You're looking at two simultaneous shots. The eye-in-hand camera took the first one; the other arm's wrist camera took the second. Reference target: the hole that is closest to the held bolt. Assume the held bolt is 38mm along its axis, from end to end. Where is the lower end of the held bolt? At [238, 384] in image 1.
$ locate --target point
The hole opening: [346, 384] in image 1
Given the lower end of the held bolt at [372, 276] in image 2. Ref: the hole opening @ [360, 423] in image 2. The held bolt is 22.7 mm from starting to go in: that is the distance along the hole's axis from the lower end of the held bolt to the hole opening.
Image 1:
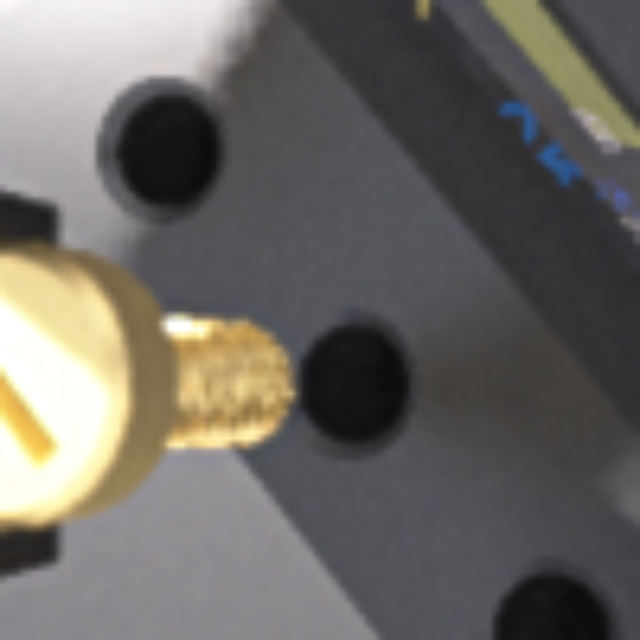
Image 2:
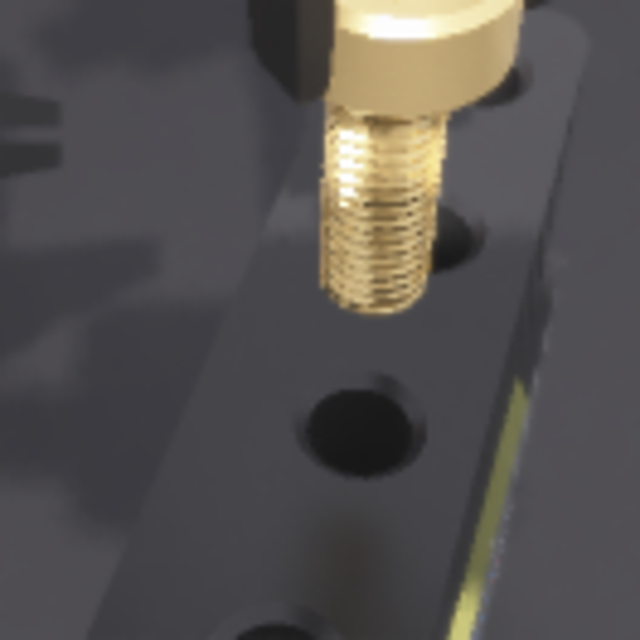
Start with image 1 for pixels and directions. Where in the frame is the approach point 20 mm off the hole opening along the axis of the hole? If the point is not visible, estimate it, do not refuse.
[251, 384]

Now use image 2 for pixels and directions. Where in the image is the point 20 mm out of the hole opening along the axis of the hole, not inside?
[371, 296]

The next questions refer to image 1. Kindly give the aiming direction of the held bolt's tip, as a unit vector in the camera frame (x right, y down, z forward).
[0.42, 0.00, 0.91]

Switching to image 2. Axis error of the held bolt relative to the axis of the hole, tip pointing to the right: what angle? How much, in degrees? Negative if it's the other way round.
0.0

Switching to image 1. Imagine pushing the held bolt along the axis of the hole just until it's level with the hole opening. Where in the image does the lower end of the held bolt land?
[347, 384]

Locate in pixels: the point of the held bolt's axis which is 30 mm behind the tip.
[53, 384]

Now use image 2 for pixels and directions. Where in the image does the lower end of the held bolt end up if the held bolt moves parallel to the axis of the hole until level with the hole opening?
[359, 422]

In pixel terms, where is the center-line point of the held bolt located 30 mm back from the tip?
[394, 27]
